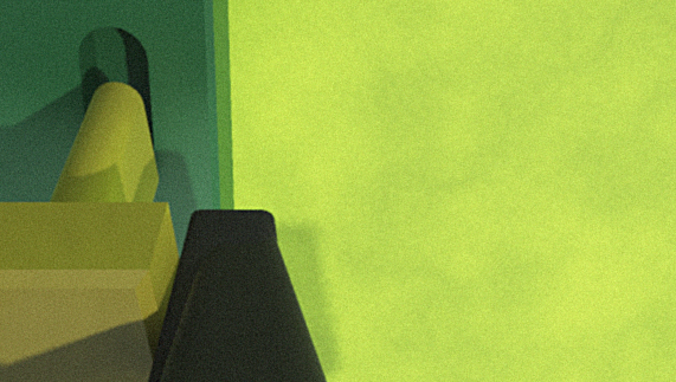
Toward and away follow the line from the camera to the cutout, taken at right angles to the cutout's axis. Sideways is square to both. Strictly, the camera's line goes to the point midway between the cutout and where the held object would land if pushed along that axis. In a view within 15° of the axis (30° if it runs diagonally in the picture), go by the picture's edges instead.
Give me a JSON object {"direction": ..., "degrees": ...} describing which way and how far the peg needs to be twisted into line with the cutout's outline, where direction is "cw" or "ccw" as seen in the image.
{"direction": "cw", "degrees": 4}
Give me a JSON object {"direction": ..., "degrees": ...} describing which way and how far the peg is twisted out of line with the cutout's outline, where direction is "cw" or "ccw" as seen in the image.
{"direction": "ccw", "degrees": 4}
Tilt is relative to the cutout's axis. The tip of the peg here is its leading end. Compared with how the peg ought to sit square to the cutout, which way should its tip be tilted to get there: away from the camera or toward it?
Away from the camera
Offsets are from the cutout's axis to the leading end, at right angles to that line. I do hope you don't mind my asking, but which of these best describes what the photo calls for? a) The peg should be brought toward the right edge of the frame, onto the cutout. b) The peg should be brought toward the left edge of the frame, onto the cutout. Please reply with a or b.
b
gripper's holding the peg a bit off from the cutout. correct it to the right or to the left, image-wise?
to the left
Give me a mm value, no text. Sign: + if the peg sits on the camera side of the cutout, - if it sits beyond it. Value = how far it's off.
-2.2
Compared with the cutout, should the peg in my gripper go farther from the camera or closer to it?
It should go closer to the camera.
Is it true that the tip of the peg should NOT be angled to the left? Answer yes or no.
yes
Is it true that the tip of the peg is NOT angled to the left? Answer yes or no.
no
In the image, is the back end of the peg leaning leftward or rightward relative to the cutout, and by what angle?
Rightward, 4°
